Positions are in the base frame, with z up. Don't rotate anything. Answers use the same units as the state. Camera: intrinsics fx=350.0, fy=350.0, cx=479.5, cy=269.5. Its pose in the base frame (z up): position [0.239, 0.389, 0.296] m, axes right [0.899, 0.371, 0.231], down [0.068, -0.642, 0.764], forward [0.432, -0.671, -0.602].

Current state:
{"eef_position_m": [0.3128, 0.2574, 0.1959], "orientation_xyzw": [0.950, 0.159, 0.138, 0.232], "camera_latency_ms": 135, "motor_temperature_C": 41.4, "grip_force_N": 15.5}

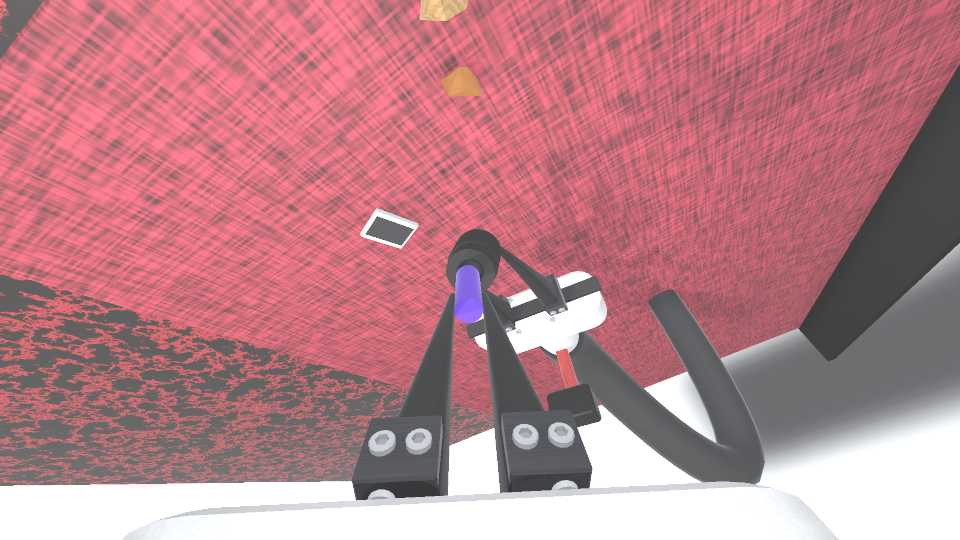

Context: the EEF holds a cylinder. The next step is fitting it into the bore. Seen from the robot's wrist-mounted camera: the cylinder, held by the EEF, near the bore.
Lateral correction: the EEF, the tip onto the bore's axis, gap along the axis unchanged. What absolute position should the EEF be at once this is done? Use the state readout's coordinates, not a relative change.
[0.3132, 0.2560, 0.1967]
